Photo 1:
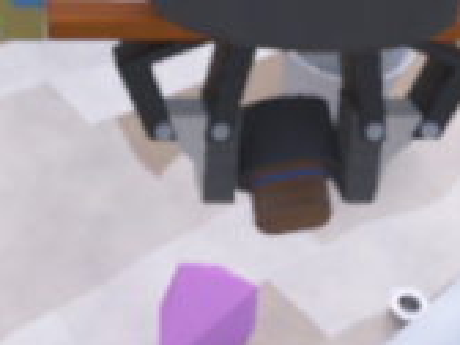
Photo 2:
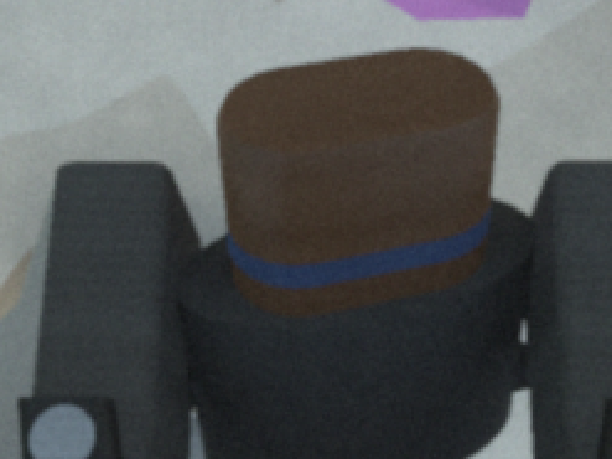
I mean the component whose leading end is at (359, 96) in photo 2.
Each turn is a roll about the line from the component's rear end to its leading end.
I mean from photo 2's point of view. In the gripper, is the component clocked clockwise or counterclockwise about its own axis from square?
Counterclockwise
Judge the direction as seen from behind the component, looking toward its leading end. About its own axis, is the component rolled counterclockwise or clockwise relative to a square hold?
Clockwise
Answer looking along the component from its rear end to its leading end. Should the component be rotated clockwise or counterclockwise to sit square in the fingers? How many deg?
Counterclockwise, 15.9°
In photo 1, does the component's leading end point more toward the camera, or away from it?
Toward
